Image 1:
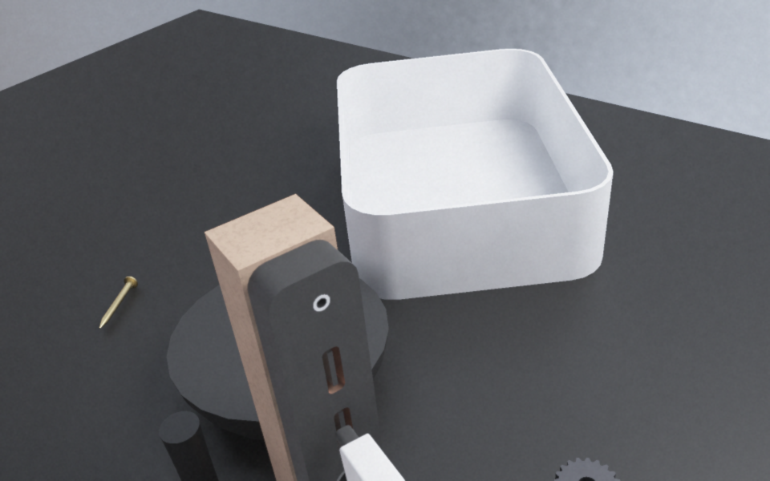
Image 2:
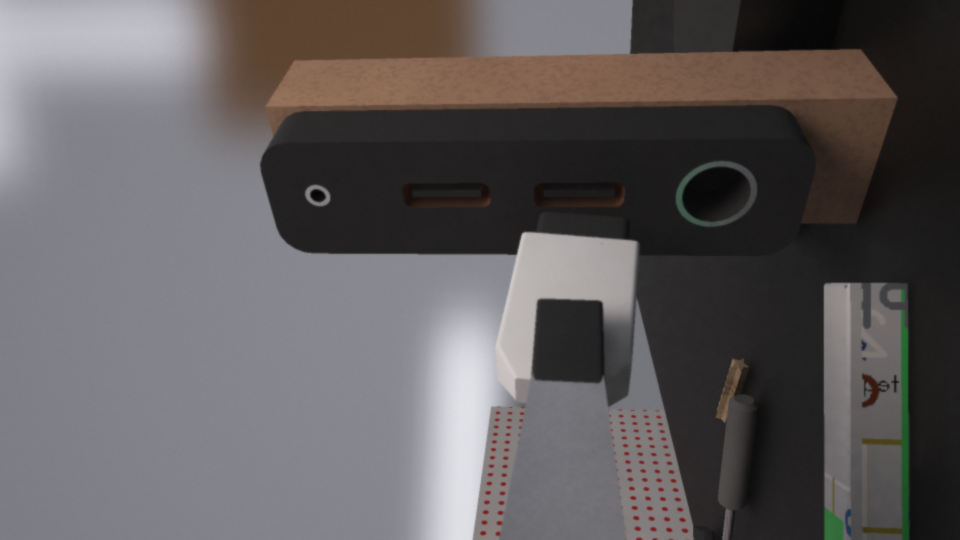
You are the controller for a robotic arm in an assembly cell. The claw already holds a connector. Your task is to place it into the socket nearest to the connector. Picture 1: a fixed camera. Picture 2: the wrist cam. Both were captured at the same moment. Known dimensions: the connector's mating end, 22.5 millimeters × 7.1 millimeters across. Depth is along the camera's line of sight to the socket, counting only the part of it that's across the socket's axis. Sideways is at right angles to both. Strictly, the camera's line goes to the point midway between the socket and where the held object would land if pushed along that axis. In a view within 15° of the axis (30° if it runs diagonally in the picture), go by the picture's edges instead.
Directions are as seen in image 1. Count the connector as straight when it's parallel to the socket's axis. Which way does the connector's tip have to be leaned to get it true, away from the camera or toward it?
Toward

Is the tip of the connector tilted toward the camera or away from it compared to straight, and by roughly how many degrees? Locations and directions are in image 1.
Away from the camera, 8.1°

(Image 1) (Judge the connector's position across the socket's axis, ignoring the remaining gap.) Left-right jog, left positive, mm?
-4.0 mm

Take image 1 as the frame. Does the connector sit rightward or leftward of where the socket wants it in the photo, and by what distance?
Leftward, 4.0 mm

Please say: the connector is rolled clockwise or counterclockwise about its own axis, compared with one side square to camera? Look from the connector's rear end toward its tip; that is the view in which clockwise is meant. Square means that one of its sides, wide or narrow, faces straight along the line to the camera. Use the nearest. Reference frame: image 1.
clockwise

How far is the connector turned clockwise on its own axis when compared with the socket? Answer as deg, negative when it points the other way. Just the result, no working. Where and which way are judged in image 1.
0.0

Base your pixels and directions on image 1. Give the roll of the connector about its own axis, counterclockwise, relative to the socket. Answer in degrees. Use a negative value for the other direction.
0.0

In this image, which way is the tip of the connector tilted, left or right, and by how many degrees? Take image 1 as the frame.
Right, 2.2 degrees

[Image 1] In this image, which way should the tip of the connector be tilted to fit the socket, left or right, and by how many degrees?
Left, 2.2 degrees

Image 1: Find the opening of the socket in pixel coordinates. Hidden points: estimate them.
(344, 428)

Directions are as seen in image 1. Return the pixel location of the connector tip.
(346, 447)

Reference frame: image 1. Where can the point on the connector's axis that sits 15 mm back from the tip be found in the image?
(364, 471)

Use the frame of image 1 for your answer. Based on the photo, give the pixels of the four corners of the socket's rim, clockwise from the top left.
(333, 414), (349, 405), (355, 441), (340, 450)

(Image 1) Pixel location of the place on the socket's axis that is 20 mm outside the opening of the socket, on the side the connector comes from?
(371, 461)

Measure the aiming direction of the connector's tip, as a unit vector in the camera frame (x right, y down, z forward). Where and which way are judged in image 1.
[-0.48, -0.39, 0.79]

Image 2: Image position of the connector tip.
(584, 224)

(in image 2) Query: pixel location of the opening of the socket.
(578, 195)

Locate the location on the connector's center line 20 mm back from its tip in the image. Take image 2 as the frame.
(575, 281)

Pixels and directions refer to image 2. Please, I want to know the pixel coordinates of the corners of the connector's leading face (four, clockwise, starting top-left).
(539, 210), (630, 217), (628, 239), (539, 231)

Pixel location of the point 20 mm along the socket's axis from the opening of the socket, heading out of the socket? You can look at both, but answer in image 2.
(580, 243)

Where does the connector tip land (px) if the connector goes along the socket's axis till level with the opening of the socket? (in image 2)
(583, 207)

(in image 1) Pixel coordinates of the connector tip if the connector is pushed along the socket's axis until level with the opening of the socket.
(337, 435)

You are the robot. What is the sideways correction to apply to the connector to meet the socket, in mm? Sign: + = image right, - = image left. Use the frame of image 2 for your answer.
-1.0 mm

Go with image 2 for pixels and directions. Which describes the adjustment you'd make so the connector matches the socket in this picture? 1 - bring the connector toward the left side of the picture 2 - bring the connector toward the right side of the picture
1

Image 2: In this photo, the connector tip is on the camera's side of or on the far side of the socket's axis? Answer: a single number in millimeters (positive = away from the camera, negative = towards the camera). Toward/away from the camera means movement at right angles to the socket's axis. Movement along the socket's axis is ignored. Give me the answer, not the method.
3.8
